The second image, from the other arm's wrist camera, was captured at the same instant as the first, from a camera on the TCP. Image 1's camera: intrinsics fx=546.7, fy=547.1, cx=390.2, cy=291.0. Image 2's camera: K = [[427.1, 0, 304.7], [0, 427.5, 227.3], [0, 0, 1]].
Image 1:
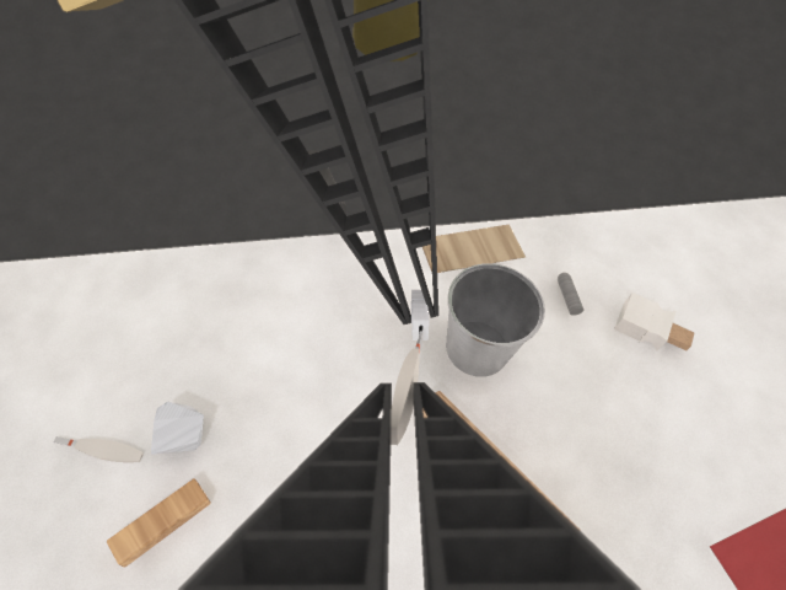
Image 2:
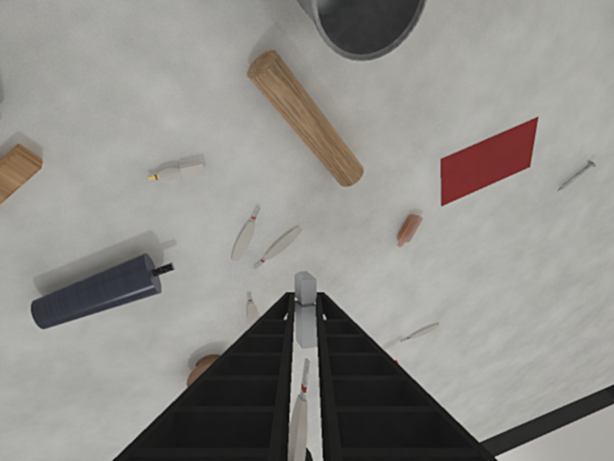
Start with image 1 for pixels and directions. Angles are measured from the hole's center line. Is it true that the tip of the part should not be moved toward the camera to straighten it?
No
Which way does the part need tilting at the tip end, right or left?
Left
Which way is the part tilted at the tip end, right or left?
Right
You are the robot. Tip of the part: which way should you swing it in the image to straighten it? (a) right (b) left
b
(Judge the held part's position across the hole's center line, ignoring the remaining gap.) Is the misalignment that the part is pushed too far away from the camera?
No
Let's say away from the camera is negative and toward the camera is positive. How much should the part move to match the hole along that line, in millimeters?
-1 mm
